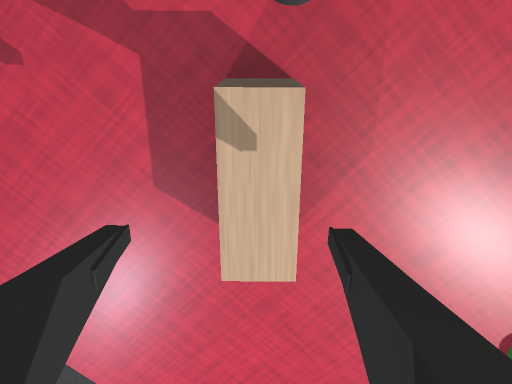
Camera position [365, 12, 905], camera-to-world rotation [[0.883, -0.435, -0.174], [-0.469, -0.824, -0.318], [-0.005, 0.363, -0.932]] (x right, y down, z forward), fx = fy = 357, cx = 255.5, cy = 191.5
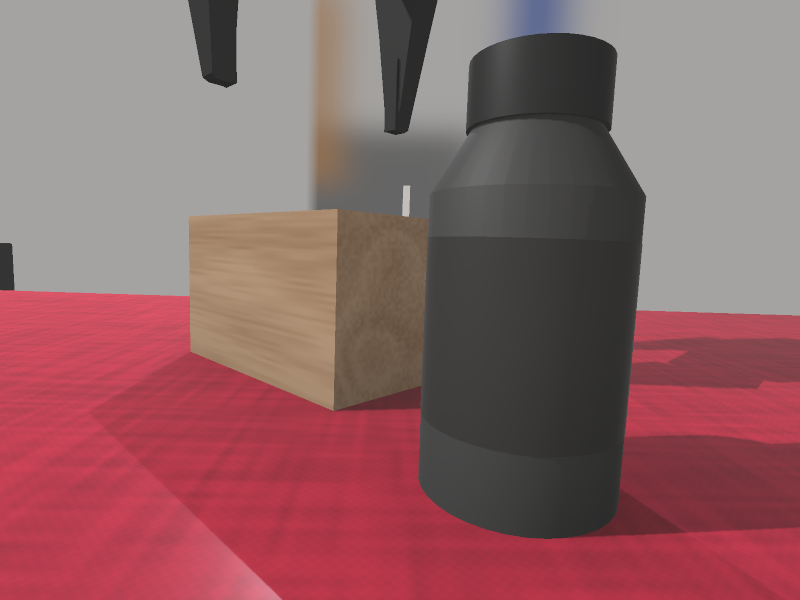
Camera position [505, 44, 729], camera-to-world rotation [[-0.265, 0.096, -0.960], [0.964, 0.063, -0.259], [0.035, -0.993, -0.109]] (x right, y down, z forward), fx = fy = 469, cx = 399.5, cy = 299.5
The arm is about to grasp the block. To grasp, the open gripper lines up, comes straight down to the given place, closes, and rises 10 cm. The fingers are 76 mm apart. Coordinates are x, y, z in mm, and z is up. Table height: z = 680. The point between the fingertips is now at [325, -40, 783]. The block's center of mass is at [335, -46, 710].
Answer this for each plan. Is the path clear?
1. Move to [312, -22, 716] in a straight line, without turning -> No
